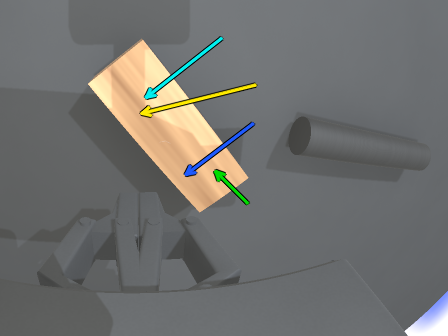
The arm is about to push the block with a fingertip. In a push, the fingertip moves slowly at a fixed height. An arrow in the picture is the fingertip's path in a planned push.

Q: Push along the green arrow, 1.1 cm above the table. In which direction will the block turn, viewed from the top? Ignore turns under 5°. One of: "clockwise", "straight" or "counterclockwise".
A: straight
